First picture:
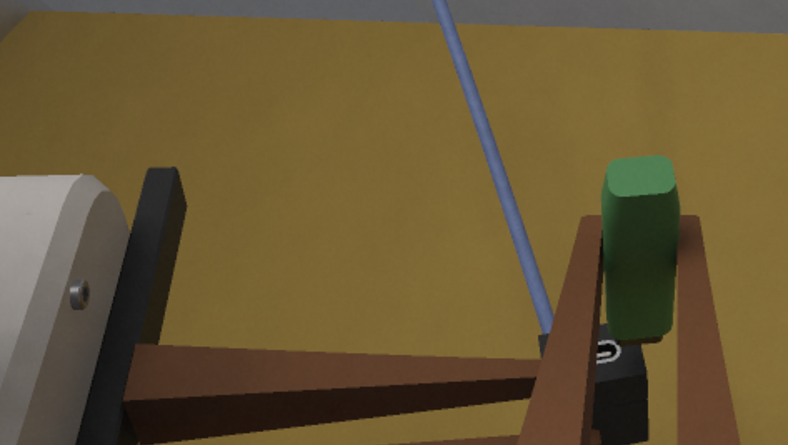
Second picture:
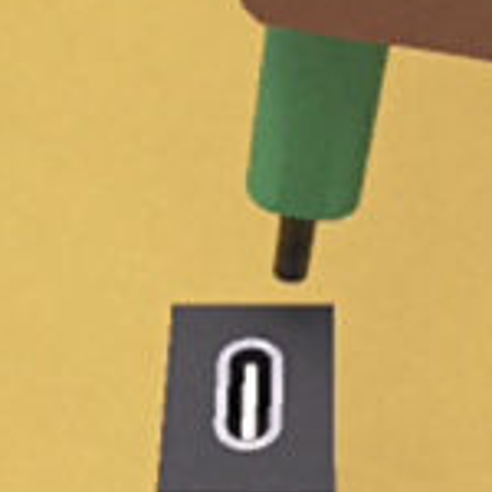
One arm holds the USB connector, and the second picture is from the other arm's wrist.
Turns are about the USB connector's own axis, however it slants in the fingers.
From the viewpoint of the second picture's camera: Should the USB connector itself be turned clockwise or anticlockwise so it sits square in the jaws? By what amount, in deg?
8° clockwise

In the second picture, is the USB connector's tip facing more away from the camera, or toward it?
away

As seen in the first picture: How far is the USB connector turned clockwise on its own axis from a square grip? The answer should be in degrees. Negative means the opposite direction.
-8

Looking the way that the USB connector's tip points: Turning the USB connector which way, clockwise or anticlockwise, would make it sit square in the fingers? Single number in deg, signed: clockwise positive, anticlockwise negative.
8

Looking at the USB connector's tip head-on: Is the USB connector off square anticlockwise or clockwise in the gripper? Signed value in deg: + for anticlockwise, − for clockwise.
-8
